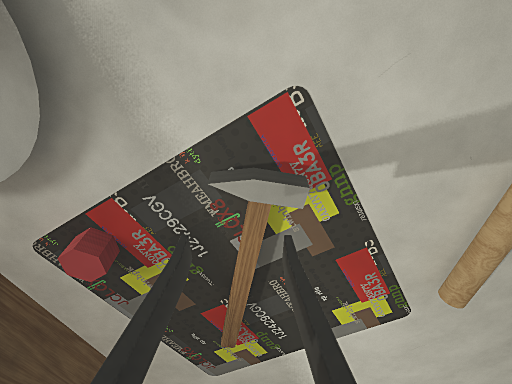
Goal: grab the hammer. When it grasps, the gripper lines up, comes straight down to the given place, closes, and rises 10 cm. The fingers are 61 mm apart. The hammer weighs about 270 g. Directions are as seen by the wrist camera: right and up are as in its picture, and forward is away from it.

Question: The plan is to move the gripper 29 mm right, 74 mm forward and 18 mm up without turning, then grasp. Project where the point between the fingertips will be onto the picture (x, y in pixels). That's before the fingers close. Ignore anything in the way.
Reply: (273, 211)

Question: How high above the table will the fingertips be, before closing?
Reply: 5 mm

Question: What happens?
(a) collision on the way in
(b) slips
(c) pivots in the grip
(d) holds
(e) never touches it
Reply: d

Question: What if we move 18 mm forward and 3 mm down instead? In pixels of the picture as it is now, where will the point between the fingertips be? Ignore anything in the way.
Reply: (238, 247)

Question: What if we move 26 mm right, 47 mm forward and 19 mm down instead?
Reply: (272, 258)
